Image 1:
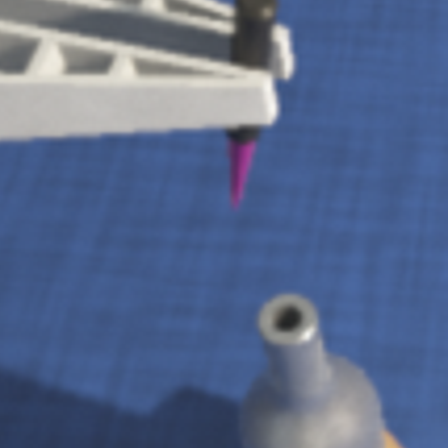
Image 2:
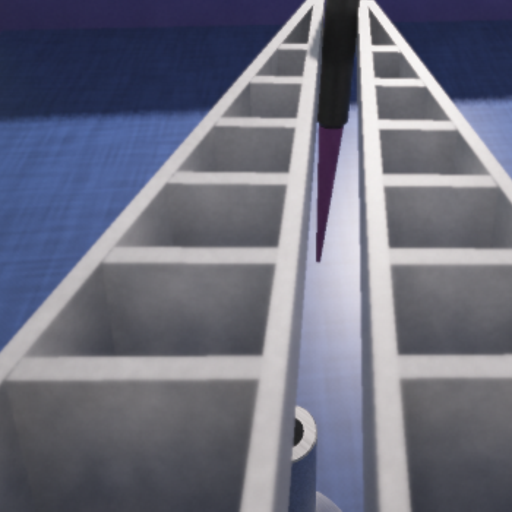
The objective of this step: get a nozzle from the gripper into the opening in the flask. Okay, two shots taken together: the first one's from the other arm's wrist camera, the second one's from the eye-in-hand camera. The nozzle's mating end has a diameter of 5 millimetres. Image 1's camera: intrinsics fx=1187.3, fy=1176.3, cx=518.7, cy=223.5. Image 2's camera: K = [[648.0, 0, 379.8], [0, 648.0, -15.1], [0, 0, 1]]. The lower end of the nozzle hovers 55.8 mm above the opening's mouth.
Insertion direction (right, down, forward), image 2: [-0.05, 0.93, 0.38]
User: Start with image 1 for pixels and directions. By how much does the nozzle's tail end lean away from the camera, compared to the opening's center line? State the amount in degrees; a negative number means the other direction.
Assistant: -9
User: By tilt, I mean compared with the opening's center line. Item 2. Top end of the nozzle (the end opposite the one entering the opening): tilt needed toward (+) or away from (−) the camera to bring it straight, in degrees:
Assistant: -9°
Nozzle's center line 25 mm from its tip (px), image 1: (241, 144)
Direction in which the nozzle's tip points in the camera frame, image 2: [-0.10, 0.98, 0.16]
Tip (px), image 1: (234, 208)
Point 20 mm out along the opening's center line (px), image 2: (287, 373)
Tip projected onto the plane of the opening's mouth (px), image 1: (270, 340)
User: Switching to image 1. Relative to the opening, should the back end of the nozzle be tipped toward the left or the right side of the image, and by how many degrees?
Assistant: Toward the left side, 10 degrees
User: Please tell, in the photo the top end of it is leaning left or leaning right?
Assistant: right
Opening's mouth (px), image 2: (287, 432)
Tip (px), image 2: (318, 261)
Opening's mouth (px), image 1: (286, 318)
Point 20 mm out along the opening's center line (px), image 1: (276, 275)
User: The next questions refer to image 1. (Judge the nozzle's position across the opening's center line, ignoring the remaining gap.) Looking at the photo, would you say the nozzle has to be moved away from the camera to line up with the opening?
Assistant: Yes
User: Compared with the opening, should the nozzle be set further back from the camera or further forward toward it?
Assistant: Further back
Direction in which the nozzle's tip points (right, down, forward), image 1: [-0.25, 0.45, 0.85]
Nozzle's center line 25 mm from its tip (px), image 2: (329, 145)
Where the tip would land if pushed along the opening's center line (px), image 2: (314, 441)
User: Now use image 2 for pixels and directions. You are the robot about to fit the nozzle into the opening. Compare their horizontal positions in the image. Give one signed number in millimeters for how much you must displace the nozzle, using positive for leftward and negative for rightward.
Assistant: +6 mm
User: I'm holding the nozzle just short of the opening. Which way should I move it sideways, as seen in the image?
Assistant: Left.
